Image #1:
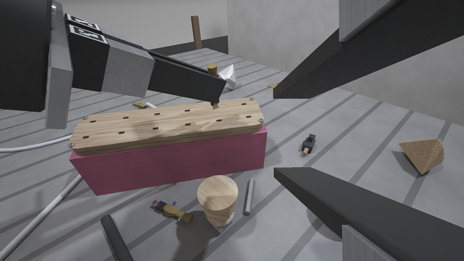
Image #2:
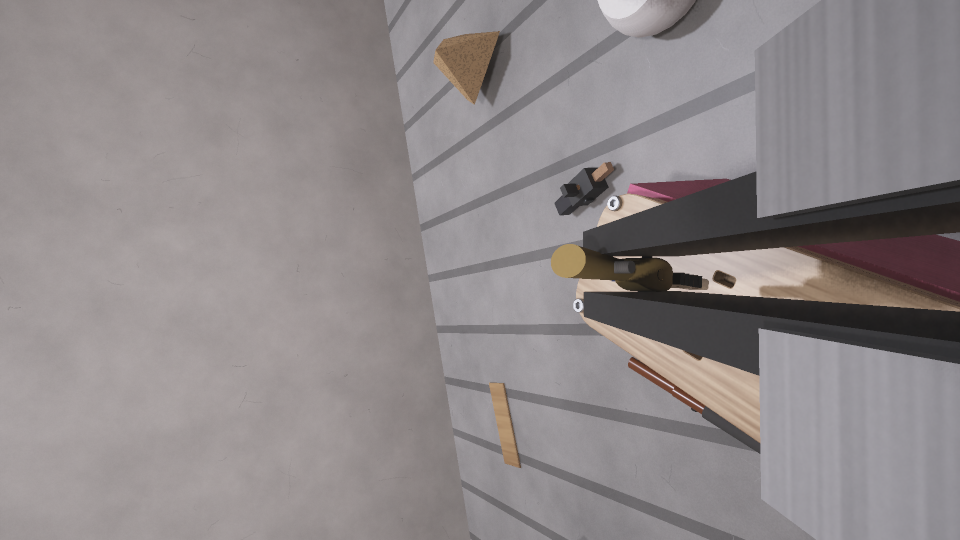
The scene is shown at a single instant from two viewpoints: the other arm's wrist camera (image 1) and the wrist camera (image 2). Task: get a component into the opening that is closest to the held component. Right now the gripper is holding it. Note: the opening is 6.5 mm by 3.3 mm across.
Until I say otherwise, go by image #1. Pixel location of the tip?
(215,108)

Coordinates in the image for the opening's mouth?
(219,120)

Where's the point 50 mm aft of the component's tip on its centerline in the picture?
(212,67)

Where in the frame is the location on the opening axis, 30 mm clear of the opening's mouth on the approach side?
(217,99)

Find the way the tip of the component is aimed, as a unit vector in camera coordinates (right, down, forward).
[-0.02, 0.62, 0.78]

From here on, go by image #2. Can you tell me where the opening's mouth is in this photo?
(724,279)

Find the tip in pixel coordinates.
(698,284)

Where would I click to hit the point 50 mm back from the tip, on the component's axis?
(573,261)

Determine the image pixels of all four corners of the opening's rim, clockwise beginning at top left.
(716,270), (736,278), (731,288), (712,280)

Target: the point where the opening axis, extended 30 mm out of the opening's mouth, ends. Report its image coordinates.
(663,276)

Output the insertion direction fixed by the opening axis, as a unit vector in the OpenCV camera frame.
[0.82, 0.04, 0.57]

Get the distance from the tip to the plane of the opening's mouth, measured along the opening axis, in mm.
18.3 mm

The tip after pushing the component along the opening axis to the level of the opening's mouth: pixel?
(733,285)

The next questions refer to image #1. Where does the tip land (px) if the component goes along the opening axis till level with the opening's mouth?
(216,120)

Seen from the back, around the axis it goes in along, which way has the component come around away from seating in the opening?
Counterclockwise

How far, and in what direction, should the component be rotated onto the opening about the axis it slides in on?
23 degrees clockwise

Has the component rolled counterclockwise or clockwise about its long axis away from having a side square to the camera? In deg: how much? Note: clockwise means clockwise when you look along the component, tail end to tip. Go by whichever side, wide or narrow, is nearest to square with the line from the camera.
Can't tell exactly from this view: probably between 3 deg counterclockwise and 66 deg counterclockwise. A closer look or another angle would help.

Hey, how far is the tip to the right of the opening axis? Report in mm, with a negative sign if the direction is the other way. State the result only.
-3.3

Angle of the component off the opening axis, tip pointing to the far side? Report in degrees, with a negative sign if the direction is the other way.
5

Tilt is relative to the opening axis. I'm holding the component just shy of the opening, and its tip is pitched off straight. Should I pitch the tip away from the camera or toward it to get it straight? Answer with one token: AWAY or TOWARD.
TOWARD

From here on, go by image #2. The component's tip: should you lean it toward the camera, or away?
toward

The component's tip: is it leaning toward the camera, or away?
away

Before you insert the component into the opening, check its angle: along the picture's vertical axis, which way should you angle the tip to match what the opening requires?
Up

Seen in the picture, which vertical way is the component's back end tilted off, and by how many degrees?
Up, 5°
